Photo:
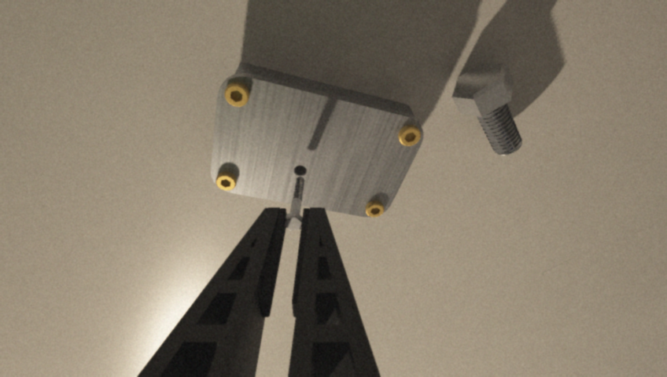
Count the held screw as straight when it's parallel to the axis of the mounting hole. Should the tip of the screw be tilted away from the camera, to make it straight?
No
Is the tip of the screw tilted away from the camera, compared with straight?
Yes
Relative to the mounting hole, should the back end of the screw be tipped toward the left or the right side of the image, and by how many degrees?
Toward the right side, 3 degrees
